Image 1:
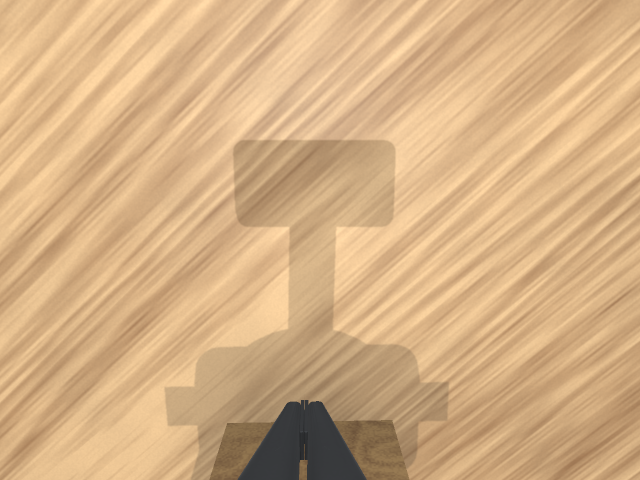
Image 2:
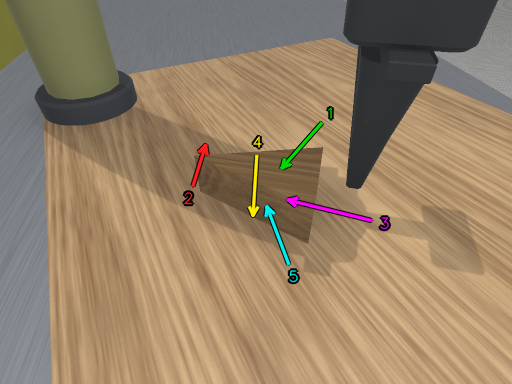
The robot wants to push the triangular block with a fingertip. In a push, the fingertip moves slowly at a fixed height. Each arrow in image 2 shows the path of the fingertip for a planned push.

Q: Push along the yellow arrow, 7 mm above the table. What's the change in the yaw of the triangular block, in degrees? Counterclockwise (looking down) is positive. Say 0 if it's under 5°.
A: 57
